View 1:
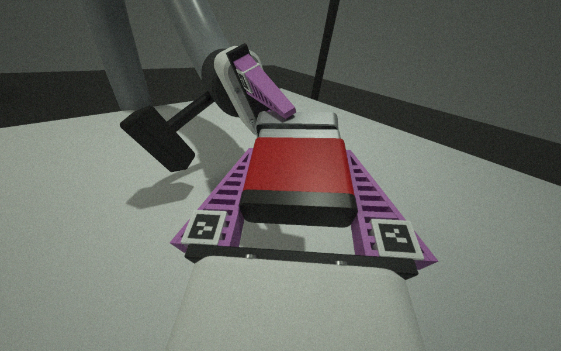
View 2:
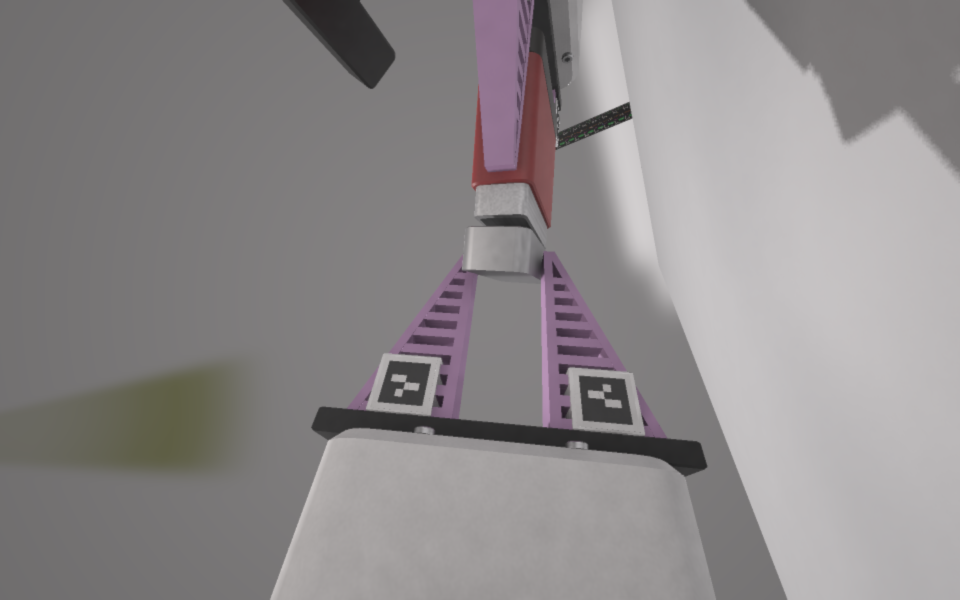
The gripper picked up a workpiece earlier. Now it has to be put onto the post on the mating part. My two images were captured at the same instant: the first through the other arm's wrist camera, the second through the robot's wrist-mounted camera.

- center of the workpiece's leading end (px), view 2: (513, 243)
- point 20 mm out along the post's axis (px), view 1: (299, 122)
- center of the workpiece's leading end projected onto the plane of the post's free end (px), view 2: (514, 234)
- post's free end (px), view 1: (298, 139)
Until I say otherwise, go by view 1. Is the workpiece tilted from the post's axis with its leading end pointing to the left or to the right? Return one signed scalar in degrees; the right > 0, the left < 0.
-2
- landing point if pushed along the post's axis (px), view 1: (295, 139)
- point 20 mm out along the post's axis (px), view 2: (512, 285)
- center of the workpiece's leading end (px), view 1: (295, 136)
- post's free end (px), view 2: (515, 235)
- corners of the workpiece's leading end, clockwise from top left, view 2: (461, 225), (530, 226), (549, 255), (504, 253)
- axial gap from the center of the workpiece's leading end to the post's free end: 3.7 mm
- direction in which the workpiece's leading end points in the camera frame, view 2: [0.08, -1.00, -0.01]
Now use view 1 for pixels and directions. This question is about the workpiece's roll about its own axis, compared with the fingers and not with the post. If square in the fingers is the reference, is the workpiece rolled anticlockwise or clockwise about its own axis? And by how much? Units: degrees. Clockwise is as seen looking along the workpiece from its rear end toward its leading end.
anticlockwise, 13°
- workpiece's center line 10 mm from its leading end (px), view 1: (296, 127)
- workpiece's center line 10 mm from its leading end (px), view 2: (511, 268)
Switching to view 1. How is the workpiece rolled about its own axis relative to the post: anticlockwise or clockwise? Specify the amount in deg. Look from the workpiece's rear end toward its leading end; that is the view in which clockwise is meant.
clockwise, 1°
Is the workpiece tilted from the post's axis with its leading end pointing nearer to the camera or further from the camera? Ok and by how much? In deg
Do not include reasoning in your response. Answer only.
further, 2°
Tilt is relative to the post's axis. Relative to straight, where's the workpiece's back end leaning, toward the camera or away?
It's leaning toward the camera.
